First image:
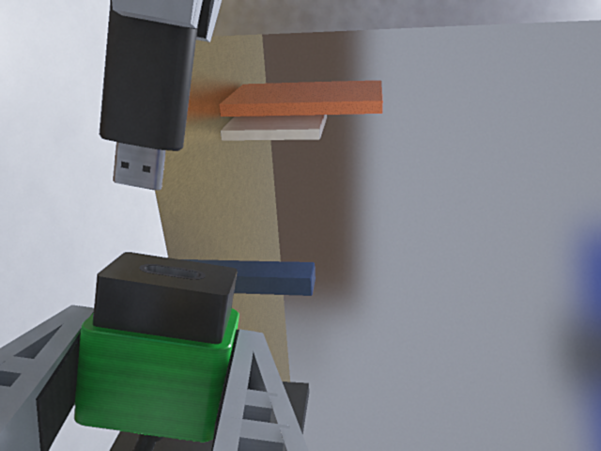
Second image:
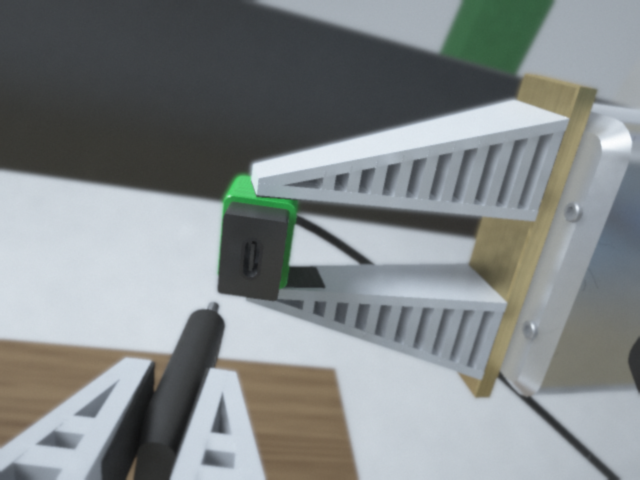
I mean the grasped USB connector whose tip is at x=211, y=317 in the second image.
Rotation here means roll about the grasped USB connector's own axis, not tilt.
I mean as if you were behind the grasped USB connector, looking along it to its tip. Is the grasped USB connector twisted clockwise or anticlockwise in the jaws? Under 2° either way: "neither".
Clockwise
